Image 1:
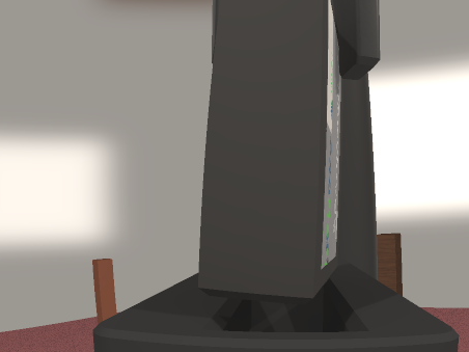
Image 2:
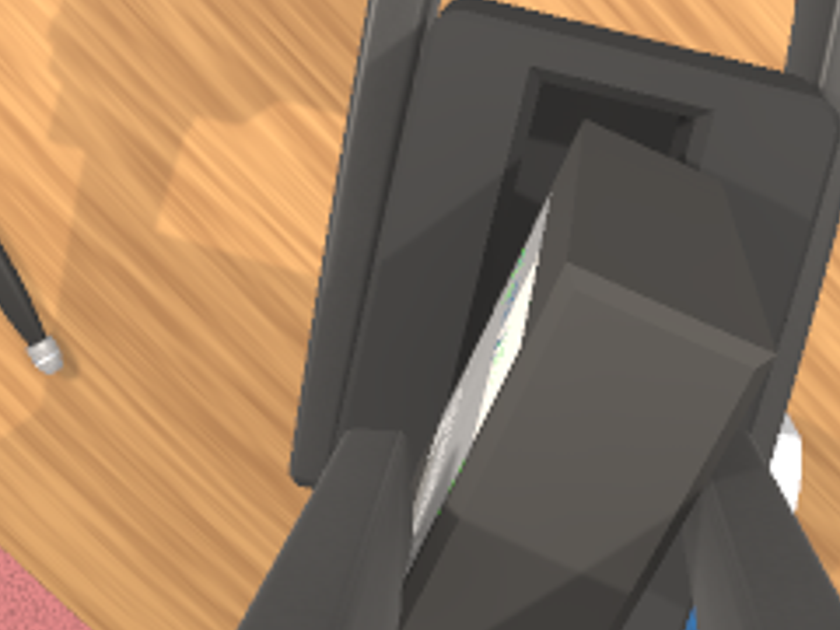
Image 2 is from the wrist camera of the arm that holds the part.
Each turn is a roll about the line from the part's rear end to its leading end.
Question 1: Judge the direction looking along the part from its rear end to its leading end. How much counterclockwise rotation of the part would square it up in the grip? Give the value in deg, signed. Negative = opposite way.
25

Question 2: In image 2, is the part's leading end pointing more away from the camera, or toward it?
Away
